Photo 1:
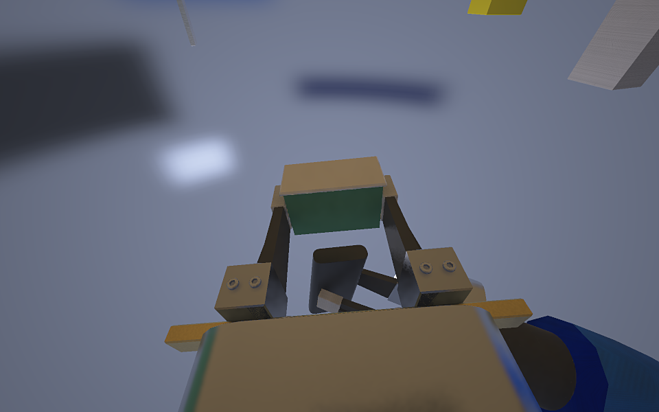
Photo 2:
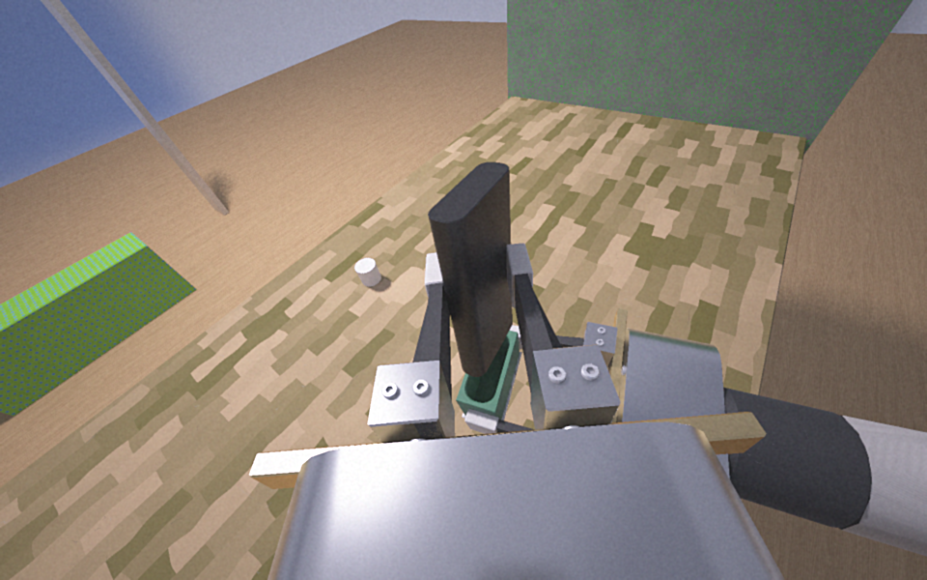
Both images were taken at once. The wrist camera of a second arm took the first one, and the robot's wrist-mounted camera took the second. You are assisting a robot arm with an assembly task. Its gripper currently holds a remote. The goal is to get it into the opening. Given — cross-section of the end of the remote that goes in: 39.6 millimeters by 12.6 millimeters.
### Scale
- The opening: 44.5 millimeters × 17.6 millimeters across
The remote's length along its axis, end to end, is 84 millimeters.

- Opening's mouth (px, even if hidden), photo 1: (335, 217)
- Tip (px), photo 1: (340, 253)
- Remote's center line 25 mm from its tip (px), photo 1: (336, 272)
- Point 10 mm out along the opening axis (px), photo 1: (336, 228)
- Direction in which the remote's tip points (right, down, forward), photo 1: [0.10, -0.72, -0.69]
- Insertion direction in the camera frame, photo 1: [-0.09, -0.73, -0.68]
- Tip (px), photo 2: (488, 343)
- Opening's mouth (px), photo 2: (488, 364)
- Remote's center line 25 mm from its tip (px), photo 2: (484, 310)
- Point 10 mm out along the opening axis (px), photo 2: (486, 357)
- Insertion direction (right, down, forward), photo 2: [0.16, 0.57, 0.81]
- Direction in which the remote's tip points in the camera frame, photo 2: [0.12, 0.71, 0.70]
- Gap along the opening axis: 32.5 mm
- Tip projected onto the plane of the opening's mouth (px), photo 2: (494, 368)
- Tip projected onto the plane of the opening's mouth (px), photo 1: (338, 222)

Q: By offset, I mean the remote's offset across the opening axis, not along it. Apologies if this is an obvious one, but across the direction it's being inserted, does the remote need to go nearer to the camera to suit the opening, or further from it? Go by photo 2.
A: further

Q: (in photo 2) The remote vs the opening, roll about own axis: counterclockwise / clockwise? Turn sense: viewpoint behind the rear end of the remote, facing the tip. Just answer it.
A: Clockwise

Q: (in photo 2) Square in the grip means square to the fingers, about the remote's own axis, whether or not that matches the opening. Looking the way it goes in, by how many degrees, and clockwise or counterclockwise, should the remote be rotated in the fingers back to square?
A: It should be rotated 31.6° counterclockwise back to square.

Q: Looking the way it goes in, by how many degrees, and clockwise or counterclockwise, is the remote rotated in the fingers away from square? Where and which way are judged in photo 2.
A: It's rotated 31.6° clockwise away from square.

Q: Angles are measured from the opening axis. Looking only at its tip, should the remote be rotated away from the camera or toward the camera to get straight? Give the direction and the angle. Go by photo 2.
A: Away from the camera, 9.6°

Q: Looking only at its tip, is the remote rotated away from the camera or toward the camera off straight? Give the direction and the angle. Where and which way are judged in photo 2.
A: Toward the camera, 9.6°

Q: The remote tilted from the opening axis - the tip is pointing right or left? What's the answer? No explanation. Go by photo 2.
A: Left
